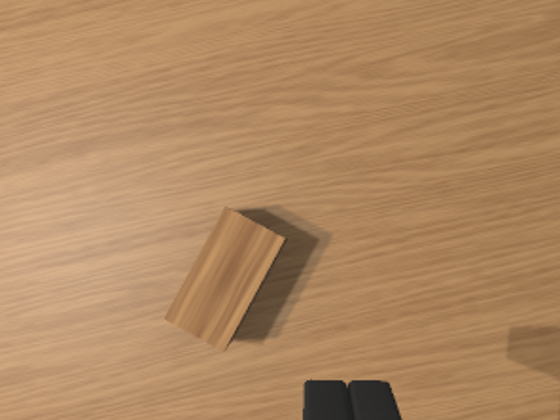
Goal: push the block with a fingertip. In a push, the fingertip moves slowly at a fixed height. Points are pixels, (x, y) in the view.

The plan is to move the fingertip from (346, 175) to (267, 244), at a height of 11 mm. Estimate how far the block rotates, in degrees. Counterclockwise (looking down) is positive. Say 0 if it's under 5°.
0
